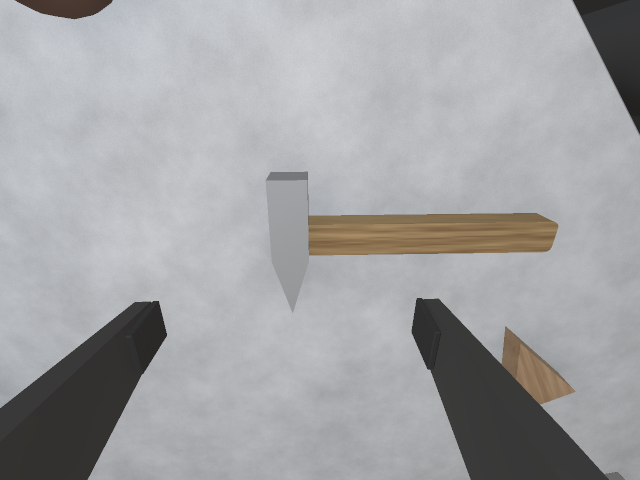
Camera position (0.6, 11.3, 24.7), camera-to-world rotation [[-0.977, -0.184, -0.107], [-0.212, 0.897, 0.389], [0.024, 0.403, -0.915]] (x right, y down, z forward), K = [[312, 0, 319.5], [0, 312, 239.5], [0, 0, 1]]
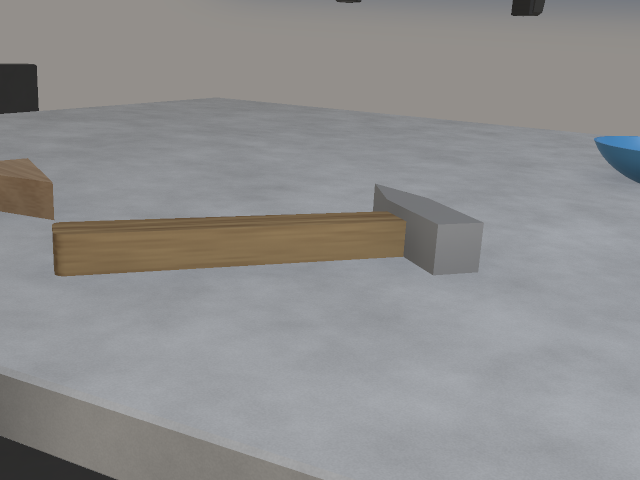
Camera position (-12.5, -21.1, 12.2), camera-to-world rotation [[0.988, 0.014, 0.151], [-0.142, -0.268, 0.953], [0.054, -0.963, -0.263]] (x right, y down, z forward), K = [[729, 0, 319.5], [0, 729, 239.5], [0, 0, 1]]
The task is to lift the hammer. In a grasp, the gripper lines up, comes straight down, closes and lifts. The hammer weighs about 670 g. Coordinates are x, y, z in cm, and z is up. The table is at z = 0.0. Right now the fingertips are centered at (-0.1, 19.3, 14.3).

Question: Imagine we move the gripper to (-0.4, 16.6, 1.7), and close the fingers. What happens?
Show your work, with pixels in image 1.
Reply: Open fingertips: (241, 182) and (378, 182)
Their height above the table: 1.7 cm
Way in: clear.
The fingers overlap it by 1.2 cm from their tips.
Width at the pads: 3.0 cm
Once gripped, the pads press on it about 5° from head-on.
Weight: about 670 g
Center of mass: (304, 232), 4.4 cm horizontally from the middle of where it's gripped
That's more twist than the pads can resist.
Answer: It swings in the fingers, since they grip too far from its center of mass.
